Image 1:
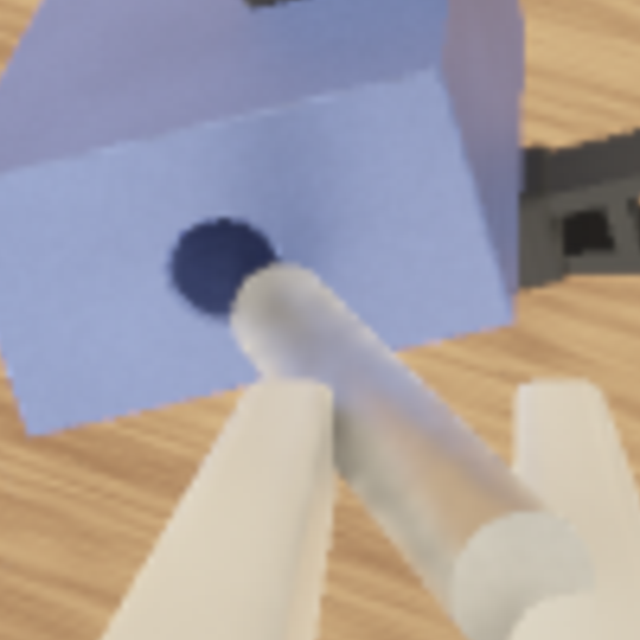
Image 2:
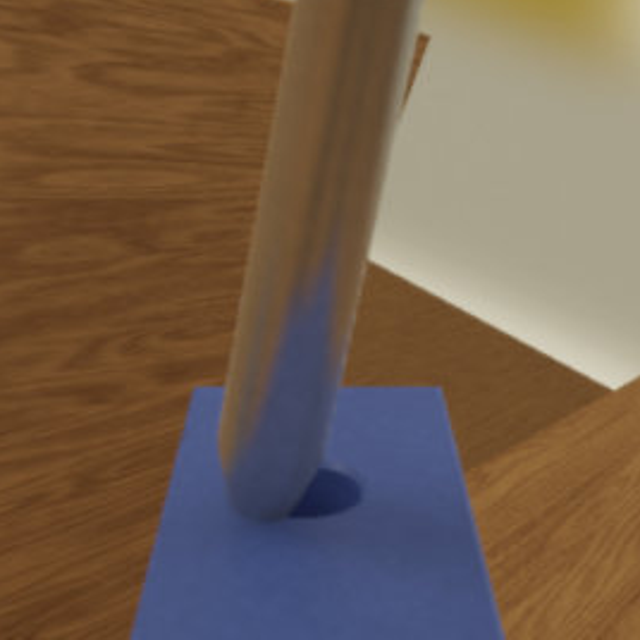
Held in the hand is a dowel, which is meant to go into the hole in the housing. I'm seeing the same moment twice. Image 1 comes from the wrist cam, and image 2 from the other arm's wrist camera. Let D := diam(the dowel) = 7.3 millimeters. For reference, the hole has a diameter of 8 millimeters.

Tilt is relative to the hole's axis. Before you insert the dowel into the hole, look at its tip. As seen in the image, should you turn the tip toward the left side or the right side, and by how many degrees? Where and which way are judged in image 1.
The right side, 12 degrees

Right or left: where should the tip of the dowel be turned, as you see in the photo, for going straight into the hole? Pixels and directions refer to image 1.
right

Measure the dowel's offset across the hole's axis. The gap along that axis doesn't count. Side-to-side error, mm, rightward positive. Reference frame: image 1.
4 mm

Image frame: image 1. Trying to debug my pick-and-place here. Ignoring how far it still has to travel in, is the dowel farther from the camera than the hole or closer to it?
Farther

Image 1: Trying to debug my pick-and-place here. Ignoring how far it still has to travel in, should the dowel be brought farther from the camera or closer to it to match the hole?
Closer

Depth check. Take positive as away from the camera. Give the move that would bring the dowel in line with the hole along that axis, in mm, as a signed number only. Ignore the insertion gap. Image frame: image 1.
-1

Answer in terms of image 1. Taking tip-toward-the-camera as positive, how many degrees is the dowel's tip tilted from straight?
-18 degrees

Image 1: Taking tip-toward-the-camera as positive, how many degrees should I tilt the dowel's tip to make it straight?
18 degrees
